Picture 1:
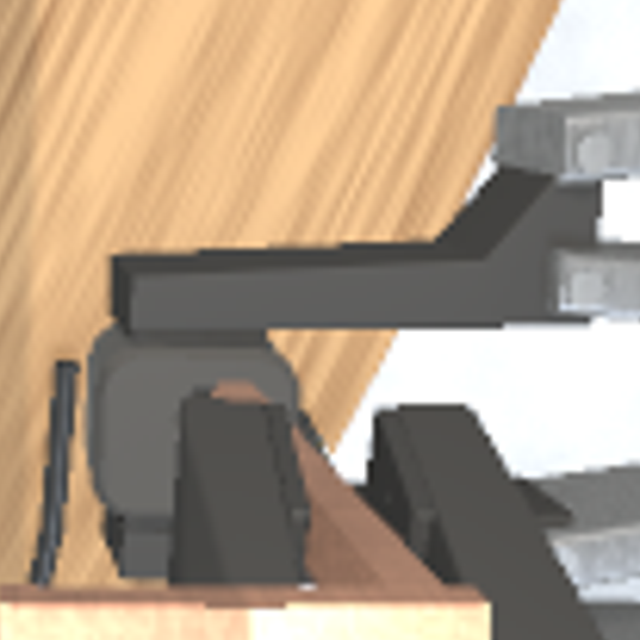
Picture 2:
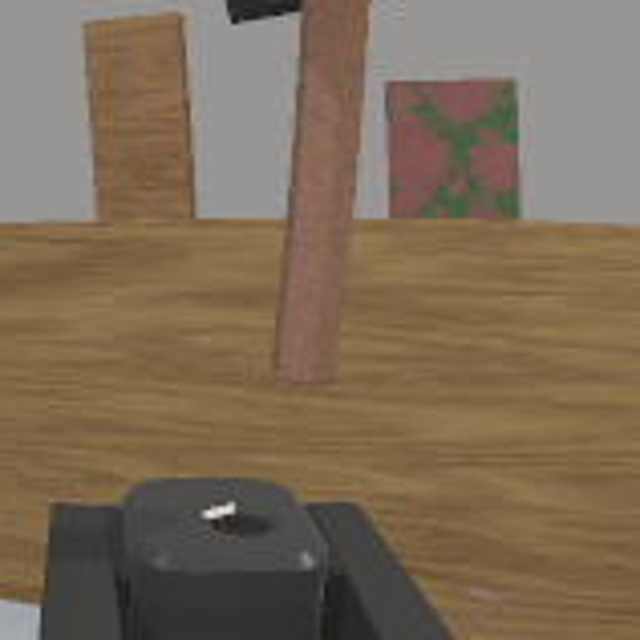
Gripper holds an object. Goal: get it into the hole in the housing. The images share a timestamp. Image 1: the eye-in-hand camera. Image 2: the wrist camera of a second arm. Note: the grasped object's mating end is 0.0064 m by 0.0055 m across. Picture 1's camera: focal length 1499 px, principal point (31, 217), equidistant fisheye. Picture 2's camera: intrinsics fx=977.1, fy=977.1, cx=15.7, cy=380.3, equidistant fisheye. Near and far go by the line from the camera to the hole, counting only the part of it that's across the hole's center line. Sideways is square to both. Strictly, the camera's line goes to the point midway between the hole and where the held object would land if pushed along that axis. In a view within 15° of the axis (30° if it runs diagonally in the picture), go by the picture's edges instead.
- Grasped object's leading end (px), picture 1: (233, 410)
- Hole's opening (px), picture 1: (212, 420)
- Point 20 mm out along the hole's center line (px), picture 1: (239, 475)
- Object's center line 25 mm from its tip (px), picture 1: (282, 472)
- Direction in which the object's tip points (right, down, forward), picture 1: [-0.02, -0.07, 1.00]
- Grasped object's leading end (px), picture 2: (301, 378)
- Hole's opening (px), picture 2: (242, 519)
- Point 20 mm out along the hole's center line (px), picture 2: (256, 318)
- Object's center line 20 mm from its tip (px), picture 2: (324, 165)
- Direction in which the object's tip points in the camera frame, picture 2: [-0.05, 0.96, 0.27]
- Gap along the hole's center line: 14 mm
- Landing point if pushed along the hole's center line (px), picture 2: (288, 519)
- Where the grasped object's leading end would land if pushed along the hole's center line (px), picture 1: (214, 377)

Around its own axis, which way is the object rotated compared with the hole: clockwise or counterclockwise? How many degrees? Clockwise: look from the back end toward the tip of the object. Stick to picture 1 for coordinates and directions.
0°

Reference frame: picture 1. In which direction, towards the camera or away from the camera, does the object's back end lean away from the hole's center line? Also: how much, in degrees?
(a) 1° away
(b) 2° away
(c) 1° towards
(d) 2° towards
d

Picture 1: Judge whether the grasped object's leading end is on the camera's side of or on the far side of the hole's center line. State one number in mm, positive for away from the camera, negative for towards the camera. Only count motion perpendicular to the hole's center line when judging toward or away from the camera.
-4

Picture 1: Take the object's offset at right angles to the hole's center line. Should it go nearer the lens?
No
